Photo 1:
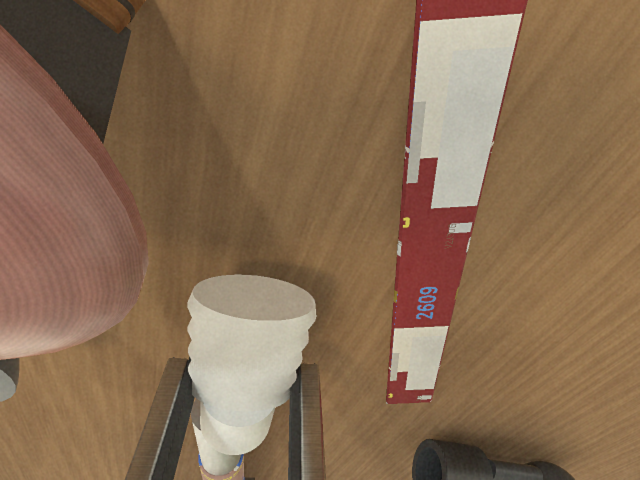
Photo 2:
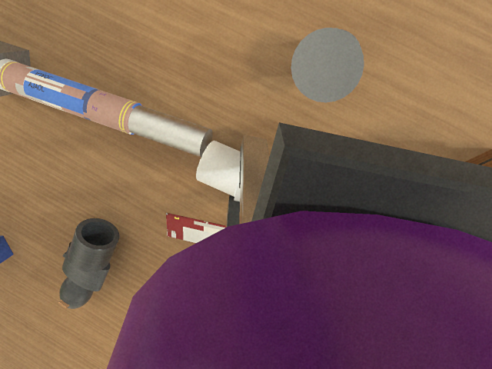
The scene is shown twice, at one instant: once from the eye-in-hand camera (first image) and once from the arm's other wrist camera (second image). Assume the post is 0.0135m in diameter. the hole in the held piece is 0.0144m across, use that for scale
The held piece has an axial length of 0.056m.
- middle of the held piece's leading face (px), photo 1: [235, 419]
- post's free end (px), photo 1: [215, 410]
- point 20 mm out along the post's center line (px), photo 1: [210, 376]
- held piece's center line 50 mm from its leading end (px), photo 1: [252, 315]
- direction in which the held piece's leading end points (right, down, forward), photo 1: [-0.19, 0.70, 0.69]
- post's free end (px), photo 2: [206, 143]
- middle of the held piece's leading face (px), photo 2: [205, 160]
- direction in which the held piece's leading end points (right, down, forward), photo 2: [-0.91, -0.40, 0.11]
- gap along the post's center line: 2.4 mm
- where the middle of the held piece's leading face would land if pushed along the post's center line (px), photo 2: [200, 158]
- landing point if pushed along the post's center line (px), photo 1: [236, 422]

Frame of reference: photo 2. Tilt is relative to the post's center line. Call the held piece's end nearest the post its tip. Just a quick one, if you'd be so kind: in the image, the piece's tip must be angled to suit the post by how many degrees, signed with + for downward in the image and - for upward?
+4°

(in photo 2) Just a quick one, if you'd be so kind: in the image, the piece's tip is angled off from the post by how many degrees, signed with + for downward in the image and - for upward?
-4°

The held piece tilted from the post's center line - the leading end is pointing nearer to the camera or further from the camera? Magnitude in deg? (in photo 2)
nearer, 3°

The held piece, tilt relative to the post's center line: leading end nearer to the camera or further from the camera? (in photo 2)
nearer

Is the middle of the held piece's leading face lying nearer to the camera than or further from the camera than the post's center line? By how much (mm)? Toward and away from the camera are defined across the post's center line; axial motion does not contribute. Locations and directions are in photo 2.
nearer, 0.3 mm

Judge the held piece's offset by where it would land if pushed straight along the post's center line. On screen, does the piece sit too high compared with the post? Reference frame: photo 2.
No

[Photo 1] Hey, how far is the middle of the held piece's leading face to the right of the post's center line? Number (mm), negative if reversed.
5.5

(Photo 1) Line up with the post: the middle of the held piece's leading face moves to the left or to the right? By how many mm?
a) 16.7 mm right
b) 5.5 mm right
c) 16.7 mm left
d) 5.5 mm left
d
